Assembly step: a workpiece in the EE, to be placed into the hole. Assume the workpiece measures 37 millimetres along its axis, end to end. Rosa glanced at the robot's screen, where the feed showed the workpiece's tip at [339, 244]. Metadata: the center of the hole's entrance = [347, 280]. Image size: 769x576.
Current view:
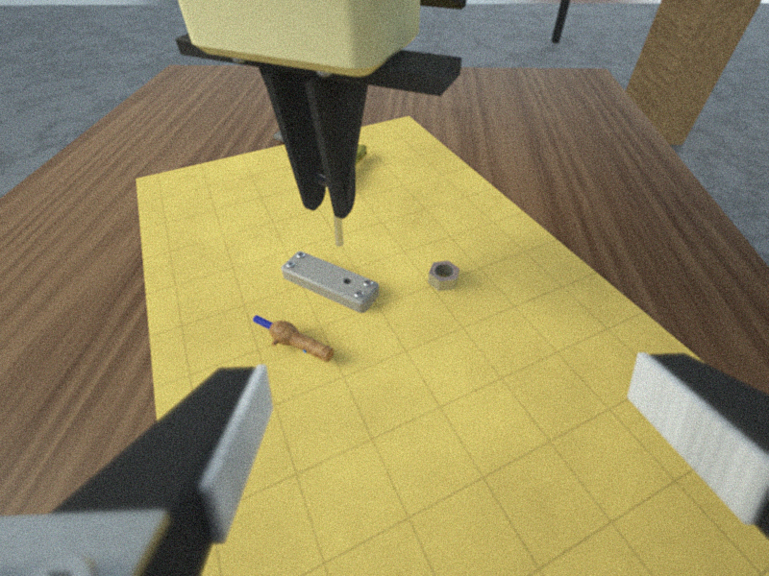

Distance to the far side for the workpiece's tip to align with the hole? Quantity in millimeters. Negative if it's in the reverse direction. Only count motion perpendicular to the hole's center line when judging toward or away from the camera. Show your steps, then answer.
Leading end at [339, 244], hole at [347, 280]
Gap along the axis ≈ 28.0 mm
Pushed straight in, it lands at [344, 282]
Its miss has a component of 1.2 px to the near side
Scale that way ≈ 1.26 px/mm
Offset = 1.2 / 1.26 = 1.0 mm
=> 1.0
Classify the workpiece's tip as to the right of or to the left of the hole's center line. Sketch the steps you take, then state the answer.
Leading end at [339, 244], hole at [347, 280]
Gap along the axis ≈ 28.0 mm
Pushed straight in, it lands at [344, 282]
Its miss has a component of 3.2 px left
Scale that way ≈ 1.78 px/mm
Offset = 3.2 / 1.78 = 1.8 mm
=> left
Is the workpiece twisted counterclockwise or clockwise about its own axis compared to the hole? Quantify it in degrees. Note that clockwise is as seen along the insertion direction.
Hard to tell from this view: probably between 18 degrees clockwise and 25 degrees counterclockwise. A closer look or another angle would help.
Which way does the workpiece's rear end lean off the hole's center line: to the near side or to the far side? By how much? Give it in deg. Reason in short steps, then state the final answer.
If it were straight, the workpiece would be seen about 50° from end-on
It's seen about 48° from end-on
Its rear end leans 50 - 48 = 2° to the near side, so its leading end points to the far side
=> 2 degrees to the near side
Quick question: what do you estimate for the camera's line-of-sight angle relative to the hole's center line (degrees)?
45
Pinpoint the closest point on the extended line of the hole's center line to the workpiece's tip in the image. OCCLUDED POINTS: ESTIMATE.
[343, 242]
